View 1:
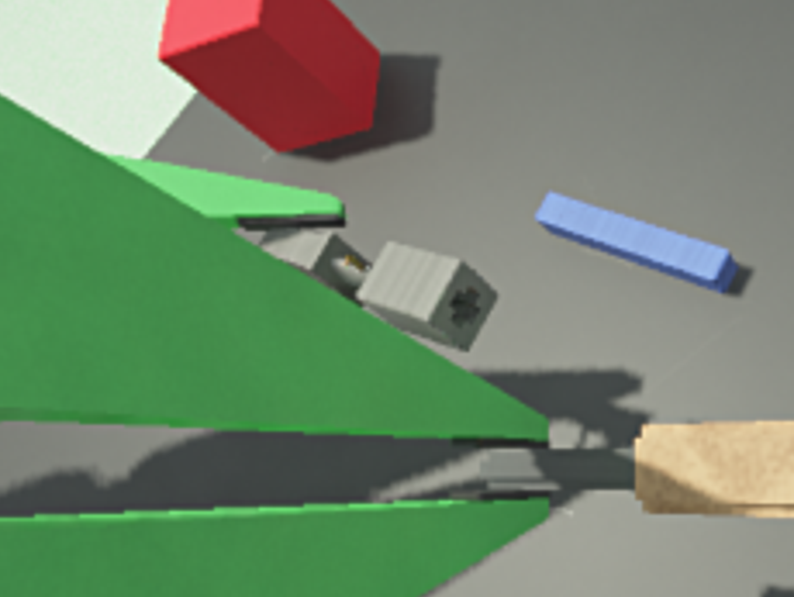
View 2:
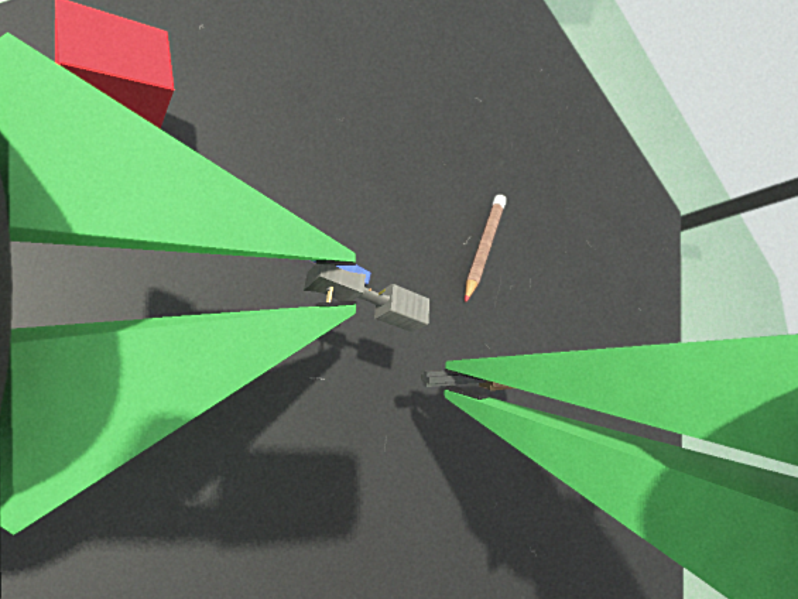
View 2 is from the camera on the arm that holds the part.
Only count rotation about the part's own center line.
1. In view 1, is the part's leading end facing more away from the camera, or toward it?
Toward

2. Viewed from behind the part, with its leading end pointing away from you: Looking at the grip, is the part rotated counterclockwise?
Yes
